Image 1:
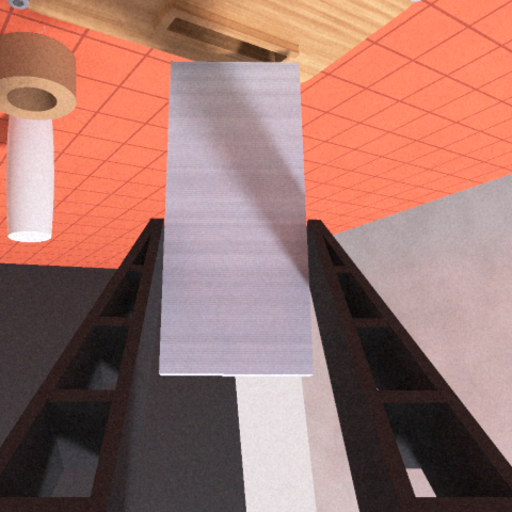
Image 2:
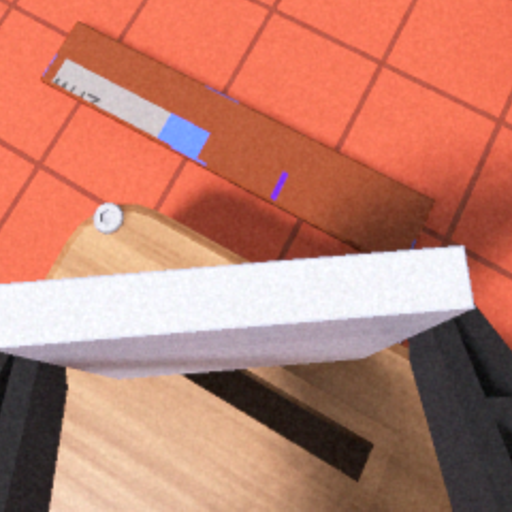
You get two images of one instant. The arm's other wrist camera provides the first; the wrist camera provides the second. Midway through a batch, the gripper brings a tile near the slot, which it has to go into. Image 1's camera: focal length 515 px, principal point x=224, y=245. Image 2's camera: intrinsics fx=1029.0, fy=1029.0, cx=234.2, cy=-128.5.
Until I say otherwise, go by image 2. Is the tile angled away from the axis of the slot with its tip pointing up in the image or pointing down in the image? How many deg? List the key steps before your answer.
Tip at x=239, y=352
50 mm back along its center line: x=236, y=331
If it were straight, that would be at x=199, y=311
The difference has a component of 20.6 px down in the image
At about 9.03 px/mm, that's 20.6 / 9.03 = 2.3 mm
Its back end leans asin(2.3 / 50) = 3° that way, so its tip points up in the image
Final answer: Up, 3°
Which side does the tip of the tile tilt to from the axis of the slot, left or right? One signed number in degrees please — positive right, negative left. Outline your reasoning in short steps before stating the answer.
Tip at x=239, y=352
50 mm back along its center line: x=236, y=331
If it were straight, that would be at x=199, y=311
The difference has a component of 36.2 px right
At about 8.28 px/mm, that's 36.2 / 8.28 = 4.4 mm
Its back end leans asin(4.4 / 50) = 5° that way, so its tip points left
Final answer: -5
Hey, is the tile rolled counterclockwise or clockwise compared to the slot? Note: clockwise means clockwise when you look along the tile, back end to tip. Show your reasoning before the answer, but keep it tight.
Across its tip, its midline runs from x=118, y=363 to x=360, y=342
Matched to the slot, that would run from x=135, y=291 to x=349, y=417
So it's rolled about 33° counterclockwise
Final answer: Counterclockwise
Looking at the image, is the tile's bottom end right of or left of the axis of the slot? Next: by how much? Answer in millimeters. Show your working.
Tip at x=239, y=352, slot at x=251, y=394
Gap along the axis ≈ 3.8 mm
Pushed straight in, it lands at x=241, y=355
Its miss has a component of 10.0 px left
Scale that way ≈ 6.07 px/mm
Offset = 10.0 / 6.07 = 1.6 mm
Final answer: Left, 1.6 mm
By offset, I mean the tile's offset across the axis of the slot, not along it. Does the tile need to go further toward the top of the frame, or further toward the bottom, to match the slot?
Further toward the bottom
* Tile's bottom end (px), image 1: x=234, y=66
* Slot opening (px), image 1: x=230, y=43
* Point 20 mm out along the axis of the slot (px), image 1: x=236, y=103
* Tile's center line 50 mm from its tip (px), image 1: x=235, y=217
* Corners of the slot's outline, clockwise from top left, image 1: x=175, y=17, x=287, y=56, x=276, y=66, x=166, y=29
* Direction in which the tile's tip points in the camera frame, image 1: [0.00, -0.96, 0.29]
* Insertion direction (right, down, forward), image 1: [-0.08, -0.97, 0.24]
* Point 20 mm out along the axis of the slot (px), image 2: x=240, y=386
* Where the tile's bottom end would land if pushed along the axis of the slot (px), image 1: x=233, y=55
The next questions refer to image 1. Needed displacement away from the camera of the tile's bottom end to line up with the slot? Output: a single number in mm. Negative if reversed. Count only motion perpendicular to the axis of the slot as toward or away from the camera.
-6.1
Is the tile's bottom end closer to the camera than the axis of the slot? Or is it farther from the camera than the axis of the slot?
Farther
